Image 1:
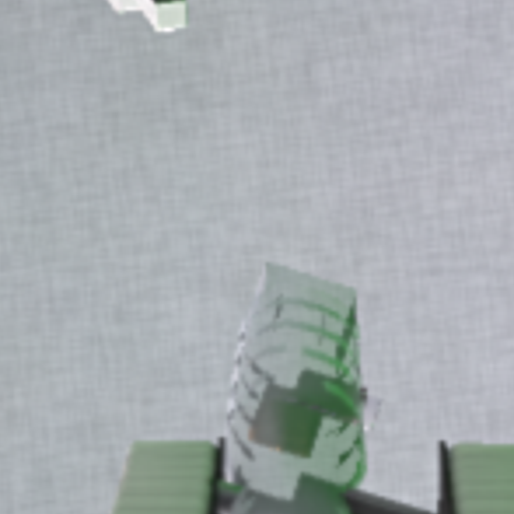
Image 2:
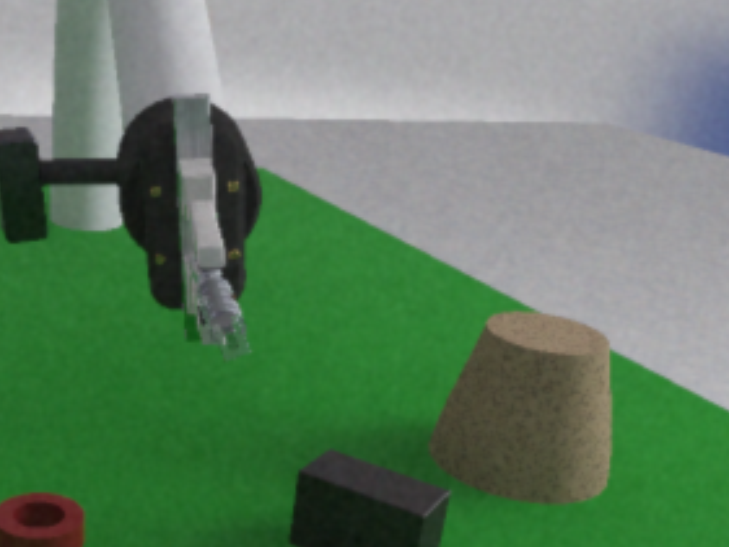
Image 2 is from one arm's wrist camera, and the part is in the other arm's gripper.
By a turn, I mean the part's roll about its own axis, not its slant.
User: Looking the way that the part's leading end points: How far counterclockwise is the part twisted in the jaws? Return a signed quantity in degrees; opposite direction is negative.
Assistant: -18
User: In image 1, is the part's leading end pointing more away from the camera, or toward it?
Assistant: away
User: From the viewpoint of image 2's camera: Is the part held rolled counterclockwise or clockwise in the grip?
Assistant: counterclockwise
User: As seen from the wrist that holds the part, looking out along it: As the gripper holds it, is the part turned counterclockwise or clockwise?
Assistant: clockwise
